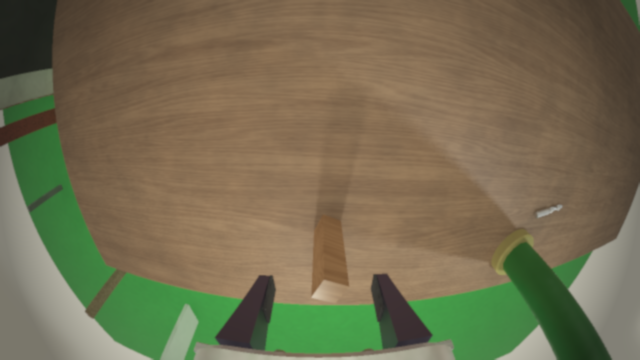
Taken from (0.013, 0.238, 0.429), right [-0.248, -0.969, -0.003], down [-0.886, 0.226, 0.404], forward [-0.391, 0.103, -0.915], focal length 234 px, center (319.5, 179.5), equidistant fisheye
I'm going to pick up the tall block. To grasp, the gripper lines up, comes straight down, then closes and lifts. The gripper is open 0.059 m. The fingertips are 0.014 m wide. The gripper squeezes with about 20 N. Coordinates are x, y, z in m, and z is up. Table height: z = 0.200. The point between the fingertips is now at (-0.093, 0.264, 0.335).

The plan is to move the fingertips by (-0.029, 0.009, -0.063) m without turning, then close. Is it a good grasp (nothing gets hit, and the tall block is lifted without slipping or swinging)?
No.

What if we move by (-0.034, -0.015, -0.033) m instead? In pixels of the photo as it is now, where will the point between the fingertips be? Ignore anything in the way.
(351, 275)

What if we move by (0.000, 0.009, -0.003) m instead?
(308, 281)

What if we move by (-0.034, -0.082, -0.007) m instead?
(444, 277)

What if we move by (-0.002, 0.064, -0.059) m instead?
(251, 242)
